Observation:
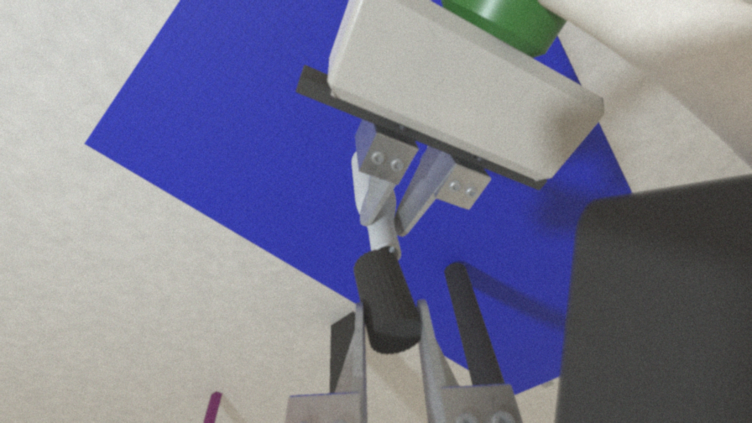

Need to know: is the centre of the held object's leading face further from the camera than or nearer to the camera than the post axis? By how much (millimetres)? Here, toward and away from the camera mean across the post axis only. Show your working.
Leading end at (375, 266), post at (386, 255)
Gap along the axis ≈ 13.0 mm
Pushed straight on, it lands at (372, 245)
Its miss has a component of 12.2 px nearer to the camera
Scale that way ≈ 1.83 px/mm
Offset = 12.2 / 1.83 = 6.7 mm
=> Nearer, 6.7 mm
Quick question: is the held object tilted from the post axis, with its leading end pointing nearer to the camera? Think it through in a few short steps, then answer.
Leading end at (375, 266)
30 mm back along its center line: (396, 333)
If it were straight, that would be at (385, 331)
The difference has a component of 3.5 px further from the camera
At about 2.05 px/mm, that's 3.5 / 2.05 = 1.7 mm
Its tail end leans asin(1.7 / 30) = 3° that way, so its leading end points nearer to the camera
=> Yes
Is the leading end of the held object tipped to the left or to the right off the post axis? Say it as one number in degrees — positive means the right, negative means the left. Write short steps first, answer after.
Leading end at (375, 266)
30 mm back along its center line: (396, 333)
If it were straight, that would be at (385, 331)
The difference has a component of 9.7 px to the right
At about 3.21 px/mm, that's 9.7 / 3.21 = 3.0 mm
Its tail end leans asin(3.0 / 30) = 6° that way, so its leading end points to the left
=> -6
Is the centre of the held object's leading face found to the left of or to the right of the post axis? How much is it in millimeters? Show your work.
Leading end at (375, 266), post at (386, 255)
Gap along the axis ≈ 13.0 mm
Pushed straight on, it lands at (372, 245)
Its miss has a component of 12.2 px to the left
Scale that way ≈ 2.36 px/mm
Offset = 12.2 / 2.36 = 5.2 mm
=> Left, 5.2 mm
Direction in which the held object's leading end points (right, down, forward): [-0.21, -0.56, 0.80]
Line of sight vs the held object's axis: 46 degrees
